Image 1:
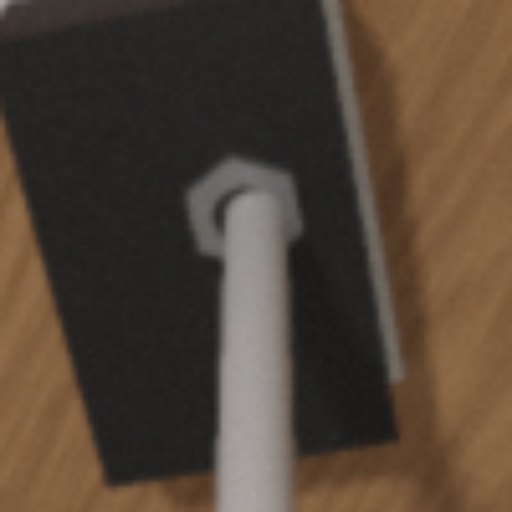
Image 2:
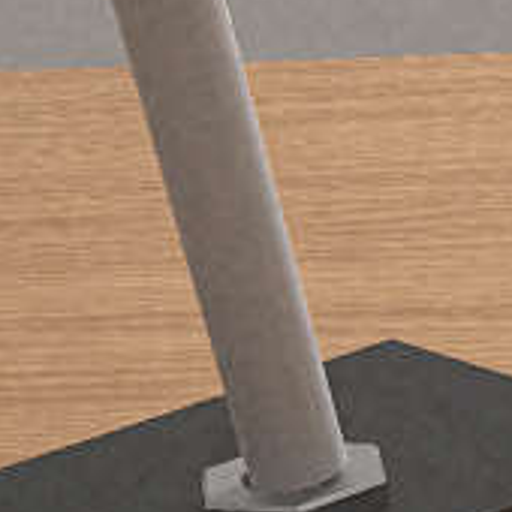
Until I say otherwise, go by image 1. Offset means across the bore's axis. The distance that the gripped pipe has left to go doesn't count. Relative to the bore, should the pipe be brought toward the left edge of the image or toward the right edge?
It should be brought toward the left edge.
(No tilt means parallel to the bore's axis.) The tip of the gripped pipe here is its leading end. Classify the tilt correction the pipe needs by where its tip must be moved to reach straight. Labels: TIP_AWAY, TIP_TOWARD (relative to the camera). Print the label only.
TIP_AWAY
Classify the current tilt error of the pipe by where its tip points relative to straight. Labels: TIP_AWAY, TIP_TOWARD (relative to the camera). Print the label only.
TIP_TOWARD
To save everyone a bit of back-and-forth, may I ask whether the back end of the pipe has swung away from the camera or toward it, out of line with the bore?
Away
